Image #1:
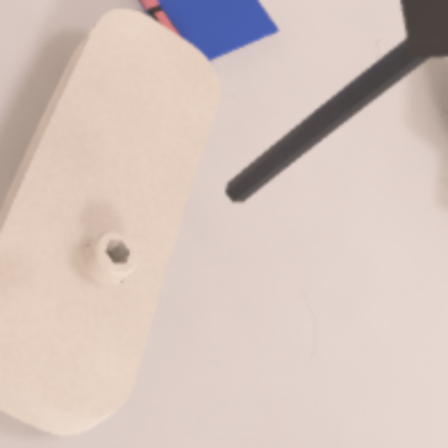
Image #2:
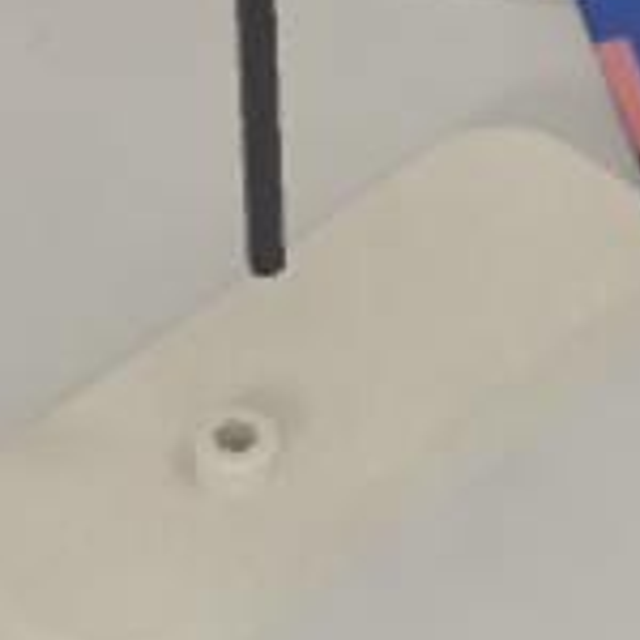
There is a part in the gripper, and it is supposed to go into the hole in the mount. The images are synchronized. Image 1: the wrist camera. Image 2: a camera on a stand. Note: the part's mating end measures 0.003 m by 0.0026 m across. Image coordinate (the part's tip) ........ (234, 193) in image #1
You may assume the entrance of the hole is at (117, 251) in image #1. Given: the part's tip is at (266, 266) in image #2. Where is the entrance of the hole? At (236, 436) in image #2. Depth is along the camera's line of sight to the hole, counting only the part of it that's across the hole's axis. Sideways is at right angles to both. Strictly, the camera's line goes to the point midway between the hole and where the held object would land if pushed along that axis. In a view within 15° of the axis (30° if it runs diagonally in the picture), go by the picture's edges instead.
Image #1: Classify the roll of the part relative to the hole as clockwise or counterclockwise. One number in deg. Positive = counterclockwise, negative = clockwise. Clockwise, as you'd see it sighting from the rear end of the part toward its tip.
3

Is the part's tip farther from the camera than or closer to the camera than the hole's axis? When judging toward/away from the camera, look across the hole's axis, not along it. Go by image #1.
Farther

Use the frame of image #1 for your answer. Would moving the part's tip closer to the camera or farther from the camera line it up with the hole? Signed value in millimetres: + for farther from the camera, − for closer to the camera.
-2

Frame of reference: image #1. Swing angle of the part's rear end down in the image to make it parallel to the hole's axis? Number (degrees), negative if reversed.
0

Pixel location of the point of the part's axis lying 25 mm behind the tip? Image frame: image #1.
(370, 84)

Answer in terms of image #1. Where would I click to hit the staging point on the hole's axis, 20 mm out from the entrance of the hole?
(195, 181)

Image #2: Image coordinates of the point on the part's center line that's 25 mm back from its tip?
(255, 17)

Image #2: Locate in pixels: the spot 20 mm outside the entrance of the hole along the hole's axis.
(226, 254)

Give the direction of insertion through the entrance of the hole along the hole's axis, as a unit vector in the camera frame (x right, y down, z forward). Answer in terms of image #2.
[-0.02, 0.70, 0.71]

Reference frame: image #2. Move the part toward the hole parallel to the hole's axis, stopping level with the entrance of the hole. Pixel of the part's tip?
(275, 465)

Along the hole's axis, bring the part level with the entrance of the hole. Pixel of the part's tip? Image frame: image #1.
(146, 268)

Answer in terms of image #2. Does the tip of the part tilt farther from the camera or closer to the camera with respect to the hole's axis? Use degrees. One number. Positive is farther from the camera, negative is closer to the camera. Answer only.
0
